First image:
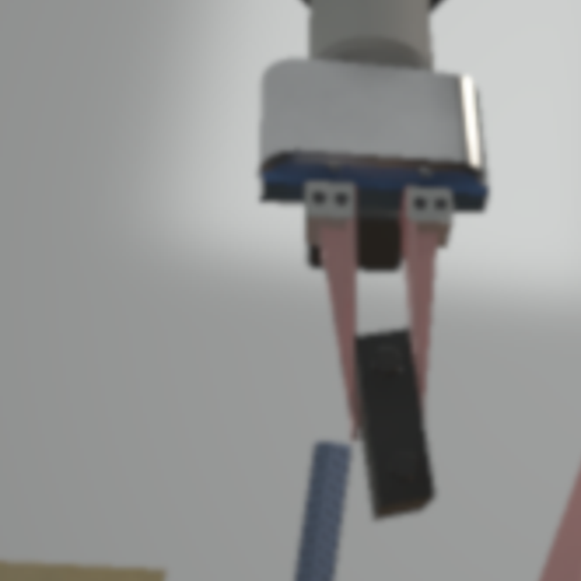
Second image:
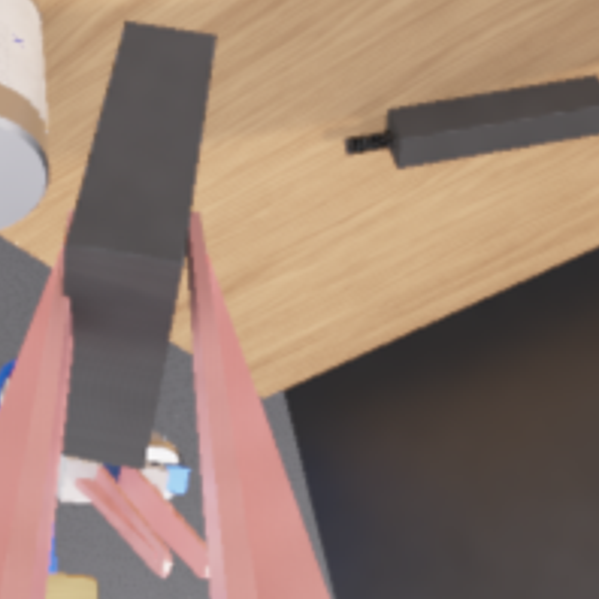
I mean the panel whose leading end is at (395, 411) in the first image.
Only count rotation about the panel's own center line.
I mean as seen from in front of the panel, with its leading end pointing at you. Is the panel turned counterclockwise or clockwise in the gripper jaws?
Counterclockwise
